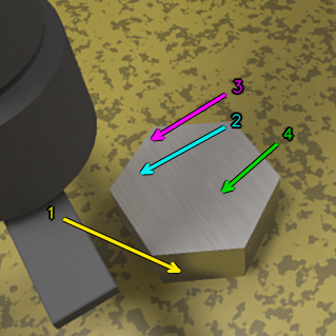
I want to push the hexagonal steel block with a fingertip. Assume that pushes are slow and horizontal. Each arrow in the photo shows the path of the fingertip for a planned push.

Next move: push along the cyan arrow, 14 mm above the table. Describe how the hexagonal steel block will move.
It slides, and turns counterclockwise by about 25° (seen from above).
